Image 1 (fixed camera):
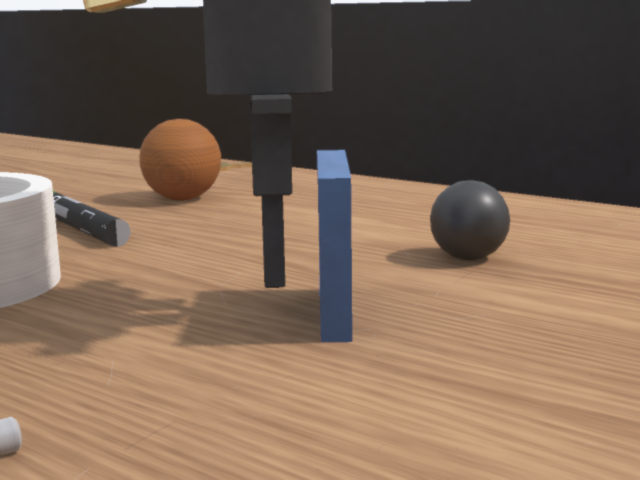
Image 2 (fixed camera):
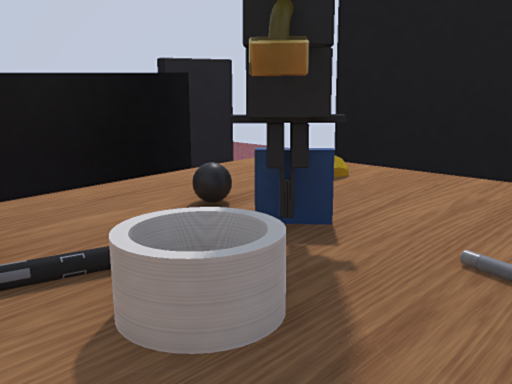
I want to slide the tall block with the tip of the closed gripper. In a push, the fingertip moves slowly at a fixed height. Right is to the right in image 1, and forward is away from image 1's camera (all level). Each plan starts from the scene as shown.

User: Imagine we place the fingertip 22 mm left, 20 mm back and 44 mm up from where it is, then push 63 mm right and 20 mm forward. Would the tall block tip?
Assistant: Yes

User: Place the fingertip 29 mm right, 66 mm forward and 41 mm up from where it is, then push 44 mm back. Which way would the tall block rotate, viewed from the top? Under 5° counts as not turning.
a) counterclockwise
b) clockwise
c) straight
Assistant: c

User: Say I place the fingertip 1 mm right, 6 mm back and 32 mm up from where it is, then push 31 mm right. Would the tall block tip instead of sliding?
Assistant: Yes

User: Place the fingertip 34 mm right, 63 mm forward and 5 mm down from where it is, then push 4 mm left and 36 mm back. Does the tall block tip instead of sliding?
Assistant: No

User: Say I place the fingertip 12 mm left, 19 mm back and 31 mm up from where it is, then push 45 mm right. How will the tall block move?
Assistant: It starts to tip over.

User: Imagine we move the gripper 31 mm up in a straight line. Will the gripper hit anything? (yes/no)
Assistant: no

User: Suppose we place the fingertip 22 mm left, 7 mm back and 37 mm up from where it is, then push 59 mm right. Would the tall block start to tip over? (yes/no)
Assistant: yes
